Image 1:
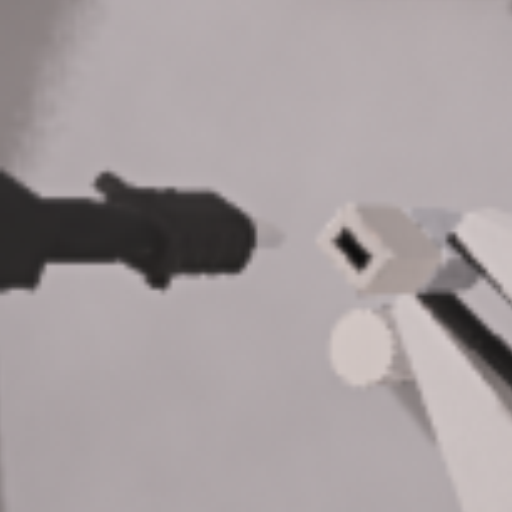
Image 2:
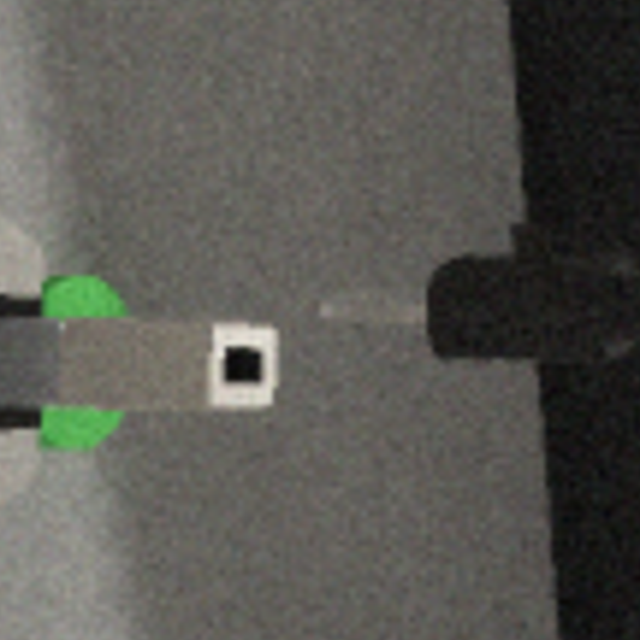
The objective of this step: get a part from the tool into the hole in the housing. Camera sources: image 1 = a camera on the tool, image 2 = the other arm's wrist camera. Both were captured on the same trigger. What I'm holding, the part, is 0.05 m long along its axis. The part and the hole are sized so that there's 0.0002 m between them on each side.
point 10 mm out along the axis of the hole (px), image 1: (293, 250)
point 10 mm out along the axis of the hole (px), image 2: (386, 367)
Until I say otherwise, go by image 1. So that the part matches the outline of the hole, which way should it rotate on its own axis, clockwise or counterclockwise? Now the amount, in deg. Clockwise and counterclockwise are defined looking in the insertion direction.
Unclear from this view: probably between 31° clockwise and 2° clockwise. A closer look or another angle would help.
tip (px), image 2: (329, 305)
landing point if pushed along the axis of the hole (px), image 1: (289, 233)
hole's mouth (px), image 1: (352, 249)
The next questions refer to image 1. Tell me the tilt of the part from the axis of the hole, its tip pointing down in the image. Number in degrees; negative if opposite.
0
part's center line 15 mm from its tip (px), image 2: (533, 307)
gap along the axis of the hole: 2.2 mm
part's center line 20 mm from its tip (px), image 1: (141, 231)
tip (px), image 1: (276, 233)
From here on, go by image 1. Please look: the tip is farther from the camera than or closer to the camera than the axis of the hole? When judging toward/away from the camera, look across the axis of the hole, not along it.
farther
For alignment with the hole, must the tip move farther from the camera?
no
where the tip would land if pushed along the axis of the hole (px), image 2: (300, 305)
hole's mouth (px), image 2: (244, 365)
